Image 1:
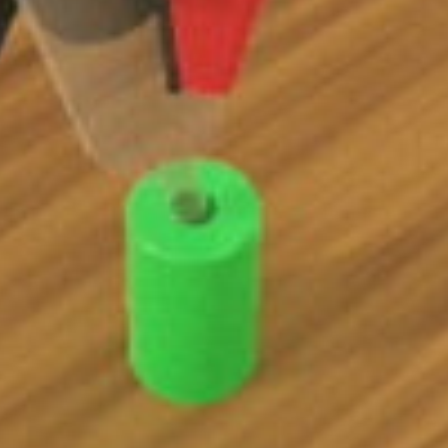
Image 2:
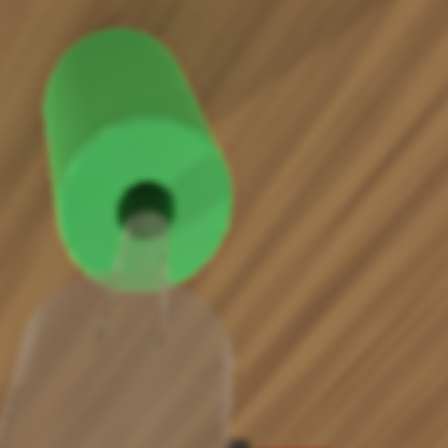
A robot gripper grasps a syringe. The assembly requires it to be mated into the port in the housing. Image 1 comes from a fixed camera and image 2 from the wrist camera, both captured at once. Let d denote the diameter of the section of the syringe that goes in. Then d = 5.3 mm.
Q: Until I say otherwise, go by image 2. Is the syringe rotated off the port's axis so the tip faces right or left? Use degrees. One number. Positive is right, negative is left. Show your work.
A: Tip at (147, 233)
20 mm back along its center line: (125, 368)
If it were straight, that would be at (176, 338)
The difference has a component of 57.7 px left
At about 12.77 px/mm, that's 57.7 / 12.77 = 4.5 mm
Its back end leans asin(4.5 / 20) = 13° that way, so its tip points right
Answer: 13
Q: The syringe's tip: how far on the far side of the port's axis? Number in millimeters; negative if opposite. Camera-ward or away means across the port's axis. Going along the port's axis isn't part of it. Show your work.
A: Image 2: tip at (147, 233), port at (145, 211)
Image 1: tip at (189, 209), port at (193, 207)
Let g be the gap along the axis, d the offset away from image 2's camera, and s the offset to the right in image 2
s ≈ -0.5 mm
In image 2 it looks 1.9 mm out along the axis: 0.39 g + 0.92 d + 0.01 s = 1.9
In image 1 it looks -0.3 mm out along the axis: 0.63 g - 0.78 d + 0.04 s = -0.3
Solving: g = 1.4 mm, d = 1.5 mm
Answer: 1.5
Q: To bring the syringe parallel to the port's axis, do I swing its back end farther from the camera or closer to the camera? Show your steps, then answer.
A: Tip at (147, 233)
20 mm back along its center line: (125, 368)
If it were straight, that would be at (176, 338)
The difference has a component of 15.8 px farther from the camera
At about 11.17 px/mm, that's 15.8 / 11.17 = 1.4 mm
Its back end leans asin(1.4 / 20) = 4° that way, so its tip points closer to the camera
Answer: Closer
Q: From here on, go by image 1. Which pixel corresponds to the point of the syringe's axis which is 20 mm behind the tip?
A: (151, 114)
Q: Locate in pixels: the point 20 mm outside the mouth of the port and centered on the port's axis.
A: (193, 98)
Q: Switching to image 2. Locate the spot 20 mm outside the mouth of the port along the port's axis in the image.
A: (175, 311)
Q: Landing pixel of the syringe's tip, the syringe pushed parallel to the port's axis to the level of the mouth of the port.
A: (145, 227)
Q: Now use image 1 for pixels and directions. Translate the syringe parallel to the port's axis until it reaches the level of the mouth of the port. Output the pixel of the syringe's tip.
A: (189, 217)
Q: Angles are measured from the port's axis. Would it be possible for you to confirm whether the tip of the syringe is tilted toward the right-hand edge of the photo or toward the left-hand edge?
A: It is tilted toward the right-hand edge.
